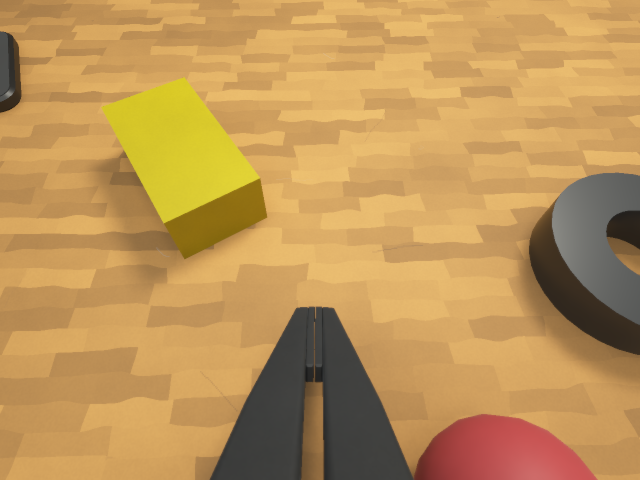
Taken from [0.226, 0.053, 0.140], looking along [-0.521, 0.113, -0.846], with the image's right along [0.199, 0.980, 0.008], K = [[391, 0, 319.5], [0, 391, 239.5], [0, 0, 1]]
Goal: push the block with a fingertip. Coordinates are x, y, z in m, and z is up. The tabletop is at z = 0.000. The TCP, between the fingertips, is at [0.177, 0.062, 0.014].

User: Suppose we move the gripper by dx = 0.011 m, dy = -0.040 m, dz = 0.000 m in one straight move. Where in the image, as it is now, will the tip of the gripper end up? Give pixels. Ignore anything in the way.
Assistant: [197, 369]

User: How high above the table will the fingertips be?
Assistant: 0.014 m

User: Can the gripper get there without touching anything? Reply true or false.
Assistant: true
